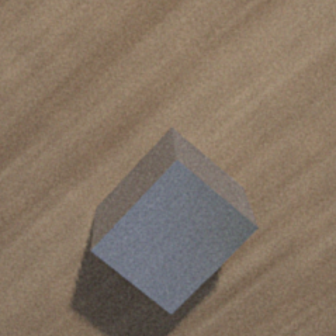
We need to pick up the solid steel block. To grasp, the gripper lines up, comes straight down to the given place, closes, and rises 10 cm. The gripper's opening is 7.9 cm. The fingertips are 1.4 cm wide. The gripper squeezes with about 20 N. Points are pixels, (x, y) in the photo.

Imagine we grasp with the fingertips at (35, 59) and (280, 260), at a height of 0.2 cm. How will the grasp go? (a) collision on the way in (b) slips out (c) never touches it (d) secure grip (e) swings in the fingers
d
